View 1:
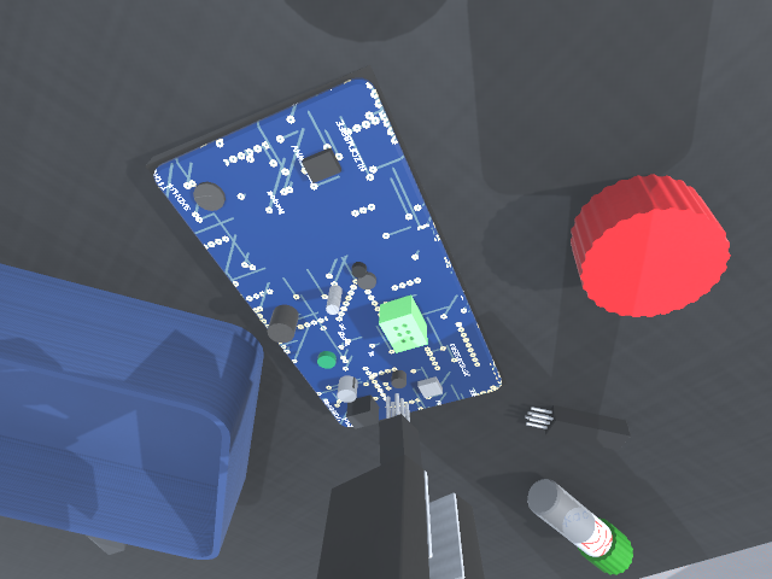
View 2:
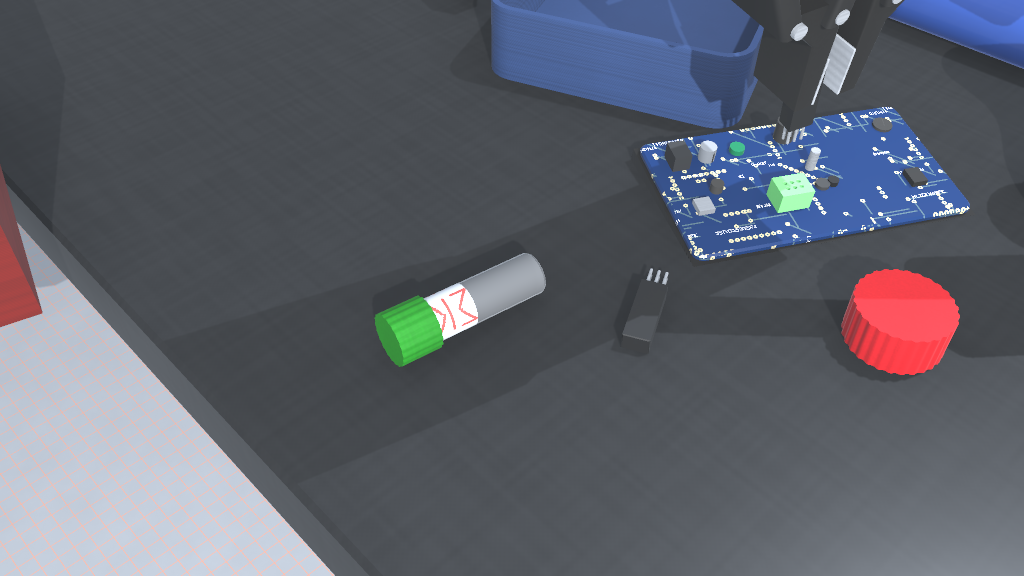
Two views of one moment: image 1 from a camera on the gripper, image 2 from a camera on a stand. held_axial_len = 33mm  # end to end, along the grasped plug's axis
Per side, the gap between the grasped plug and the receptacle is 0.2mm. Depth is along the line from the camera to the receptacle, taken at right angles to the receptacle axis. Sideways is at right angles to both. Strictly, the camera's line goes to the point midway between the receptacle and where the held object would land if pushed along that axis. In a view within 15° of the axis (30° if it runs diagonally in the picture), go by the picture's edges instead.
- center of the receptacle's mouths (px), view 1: [403, 333]
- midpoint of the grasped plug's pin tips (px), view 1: [397, 401]
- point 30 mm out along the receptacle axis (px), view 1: [403, 425]
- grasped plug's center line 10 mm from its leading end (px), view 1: [399, 436]
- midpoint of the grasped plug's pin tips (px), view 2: [791, 138]
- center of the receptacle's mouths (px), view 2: [793, 184]
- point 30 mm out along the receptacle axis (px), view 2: [817, 116]
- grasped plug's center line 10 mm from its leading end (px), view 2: [797, 116]
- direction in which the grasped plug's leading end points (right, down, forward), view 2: [0.06, 0.60, 0.80]
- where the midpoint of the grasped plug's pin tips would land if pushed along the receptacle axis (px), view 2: [777, 179]
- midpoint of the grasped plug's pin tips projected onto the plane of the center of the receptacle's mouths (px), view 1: [398, 347]
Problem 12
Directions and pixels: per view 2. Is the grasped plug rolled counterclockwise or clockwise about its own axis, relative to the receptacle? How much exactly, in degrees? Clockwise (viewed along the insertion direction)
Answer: 6.7 degrees counterclockwise
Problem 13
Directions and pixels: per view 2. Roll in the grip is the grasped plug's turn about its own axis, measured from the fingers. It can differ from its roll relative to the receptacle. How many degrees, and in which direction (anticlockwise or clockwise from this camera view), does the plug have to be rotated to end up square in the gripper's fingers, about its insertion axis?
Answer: 8.9°, anticlockwise
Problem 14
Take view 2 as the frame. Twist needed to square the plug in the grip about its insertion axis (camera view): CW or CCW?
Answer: CCW
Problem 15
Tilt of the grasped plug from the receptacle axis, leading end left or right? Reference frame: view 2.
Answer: right
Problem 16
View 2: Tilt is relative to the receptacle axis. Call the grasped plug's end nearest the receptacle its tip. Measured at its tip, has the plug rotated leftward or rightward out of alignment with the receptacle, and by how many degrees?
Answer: Rightward, 3.9°
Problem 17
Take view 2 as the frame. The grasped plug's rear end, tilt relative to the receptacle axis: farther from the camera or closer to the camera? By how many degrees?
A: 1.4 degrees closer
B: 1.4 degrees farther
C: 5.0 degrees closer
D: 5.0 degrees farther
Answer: C
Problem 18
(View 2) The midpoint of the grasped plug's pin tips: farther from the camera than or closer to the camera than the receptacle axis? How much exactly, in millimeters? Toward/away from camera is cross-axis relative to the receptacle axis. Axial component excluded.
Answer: 0.1 mm farther
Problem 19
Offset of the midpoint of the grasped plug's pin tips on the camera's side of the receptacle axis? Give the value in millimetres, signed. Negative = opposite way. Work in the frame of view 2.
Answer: -0.1
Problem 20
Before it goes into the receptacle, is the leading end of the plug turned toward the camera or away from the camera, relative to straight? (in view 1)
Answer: toward
